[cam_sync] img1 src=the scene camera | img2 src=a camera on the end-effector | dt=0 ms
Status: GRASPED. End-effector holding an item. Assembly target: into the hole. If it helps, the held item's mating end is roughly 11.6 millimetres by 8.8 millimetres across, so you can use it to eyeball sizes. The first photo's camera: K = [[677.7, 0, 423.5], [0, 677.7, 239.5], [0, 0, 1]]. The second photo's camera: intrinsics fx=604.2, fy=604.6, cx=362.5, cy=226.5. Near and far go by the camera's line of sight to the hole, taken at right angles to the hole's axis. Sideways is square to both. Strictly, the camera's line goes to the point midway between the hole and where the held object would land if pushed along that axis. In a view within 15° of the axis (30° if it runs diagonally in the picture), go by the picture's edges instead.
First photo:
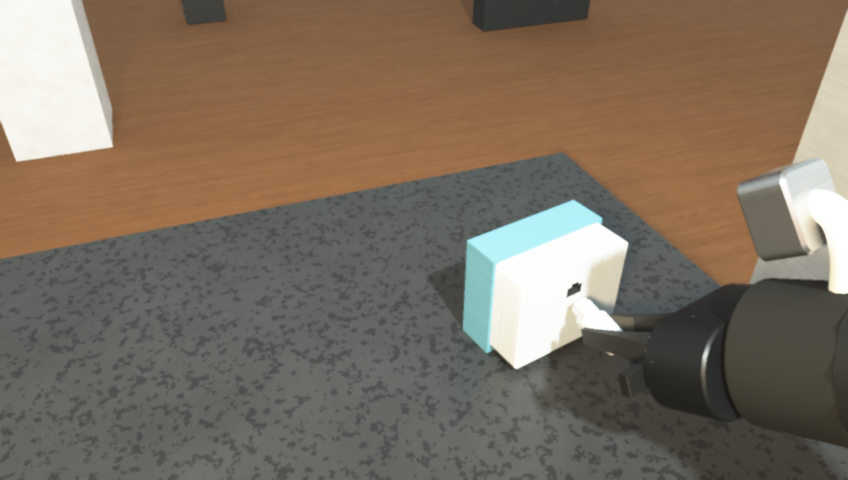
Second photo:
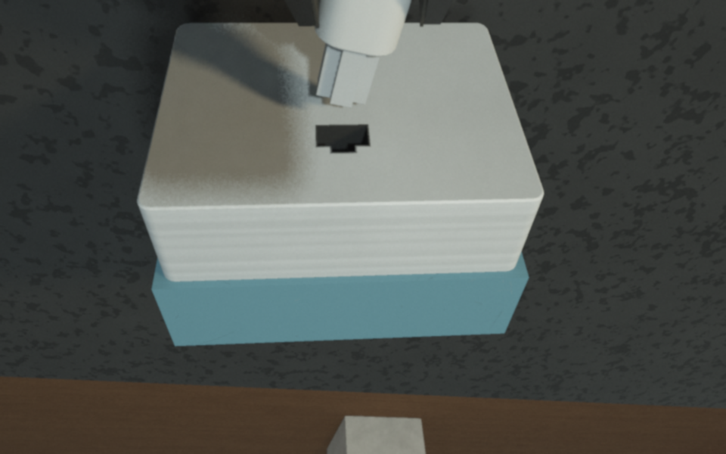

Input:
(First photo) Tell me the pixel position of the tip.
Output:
[580, 304]
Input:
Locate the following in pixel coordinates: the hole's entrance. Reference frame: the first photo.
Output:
[574, 290]
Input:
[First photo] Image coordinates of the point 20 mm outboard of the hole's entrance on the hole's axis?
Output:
[596, 307]
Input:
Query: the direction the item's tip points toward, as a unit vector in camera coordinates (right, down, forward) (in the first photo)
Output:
[-0.36, -0.54, 0.76]
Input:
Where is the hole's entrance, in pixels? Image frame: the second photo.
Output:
[342, 135]
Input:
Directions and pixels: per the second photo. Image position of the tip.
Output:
[341, 91]
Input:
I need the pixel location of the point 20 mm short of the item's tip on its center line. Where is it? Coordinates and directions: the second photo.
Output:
[360, 16]
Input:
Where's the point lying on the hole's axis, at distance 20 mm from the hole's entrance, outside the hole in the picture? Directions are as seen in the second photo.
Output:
[343, 64]
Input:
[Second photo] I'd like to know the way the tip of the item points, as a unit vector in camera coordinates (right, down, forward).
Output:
[-0.24, 0.63, 0.74]
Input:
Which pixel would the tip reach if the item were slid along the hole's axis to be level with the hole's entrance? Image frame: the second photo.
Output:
[340, 115]
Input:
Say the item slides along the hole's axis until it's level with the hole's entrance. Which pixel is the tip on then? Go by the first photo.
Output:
[572, 298]
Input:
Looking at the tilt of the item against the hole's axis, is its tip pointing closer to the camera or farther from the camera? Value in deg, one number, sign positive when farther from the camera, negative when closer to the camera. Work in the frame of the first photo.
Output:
8
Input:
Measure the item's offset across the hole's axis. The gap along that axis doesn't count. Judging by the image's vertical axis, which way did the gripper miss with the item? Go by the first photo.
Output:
Down
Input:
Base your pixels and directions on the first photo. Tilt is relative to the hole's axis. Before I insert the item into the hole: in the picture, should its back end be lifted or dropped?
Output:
Lifted
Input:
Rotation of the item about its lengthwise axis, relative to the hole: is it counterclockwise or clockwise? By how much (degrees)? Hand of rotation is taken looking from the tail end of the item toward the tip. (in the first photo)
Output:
clockwise, 4°
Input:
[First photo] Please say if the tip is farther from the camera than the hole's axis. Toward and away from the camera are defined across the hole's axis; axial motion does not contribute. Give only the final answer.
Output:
yes
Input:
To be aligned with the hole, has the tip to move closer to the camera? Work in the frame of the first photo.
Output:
yes
